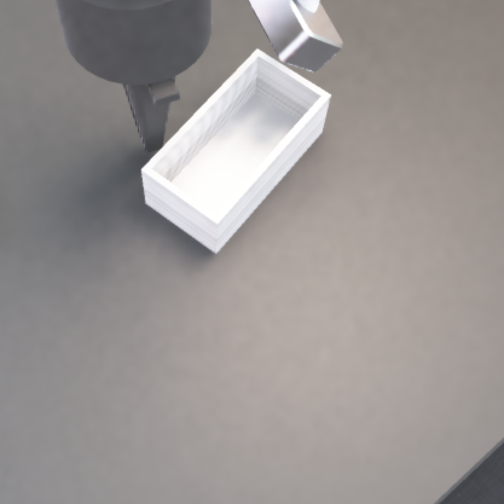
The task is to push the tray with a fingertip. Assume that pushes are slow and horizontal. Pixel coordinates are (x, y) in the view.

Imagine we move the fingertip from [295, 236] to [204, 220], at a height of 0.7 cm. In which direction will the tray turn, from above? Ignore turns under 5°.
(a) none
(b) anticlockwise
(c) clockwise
c
